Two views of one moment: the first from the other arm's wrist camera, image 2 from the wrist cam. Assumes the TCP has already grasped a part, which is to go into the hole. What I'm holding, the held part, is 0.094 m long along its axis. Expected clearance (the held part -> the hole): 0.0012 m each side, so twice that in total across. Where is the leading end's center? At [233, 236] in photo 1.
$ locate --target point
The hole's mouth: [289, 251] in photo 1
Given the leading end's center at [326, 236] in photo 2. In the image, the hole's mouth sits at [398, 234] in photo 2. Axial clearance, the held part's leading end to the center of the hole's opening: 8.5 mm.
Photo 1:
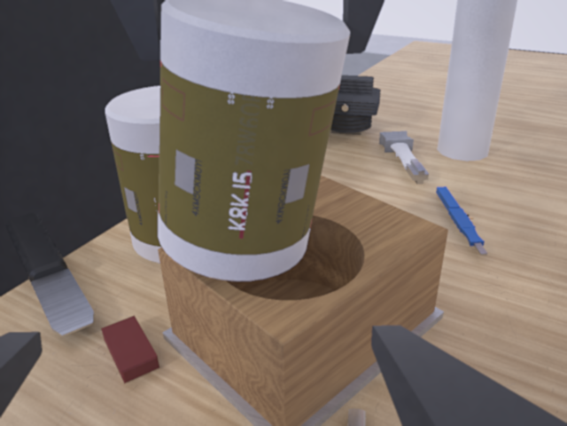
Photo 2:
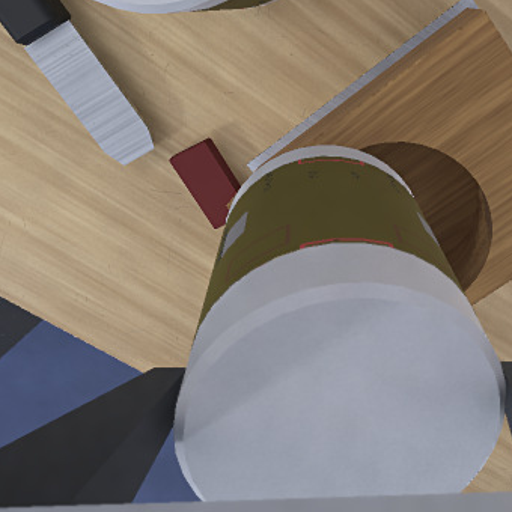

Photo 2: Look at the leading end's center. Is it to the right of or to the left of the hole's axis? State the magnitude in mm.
24.3 mm left
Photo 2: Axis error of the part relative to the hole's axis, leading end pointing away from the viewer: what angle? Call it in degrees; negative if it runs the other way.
-1
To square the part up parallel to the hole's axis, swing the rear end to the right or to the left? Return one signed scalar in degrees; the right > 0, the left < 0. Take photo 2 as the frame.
-9
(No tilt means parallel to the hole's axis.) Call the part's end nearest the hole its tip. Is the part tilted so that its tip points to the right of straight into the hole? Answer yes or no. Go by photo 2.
no
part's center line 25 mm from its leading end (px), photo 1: [238, 186]
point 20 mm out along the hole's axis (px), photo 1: [288, 212]
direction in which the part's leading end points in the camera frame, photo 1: [-0.14, 0.84, 0.52]
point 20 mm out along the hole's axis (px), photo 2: [398, 257]
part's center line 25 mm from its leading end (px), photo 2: [330, 270]
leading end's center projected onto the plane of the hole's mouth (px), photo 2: [329, 227]
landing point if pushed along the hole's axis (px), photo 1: [234, 252]
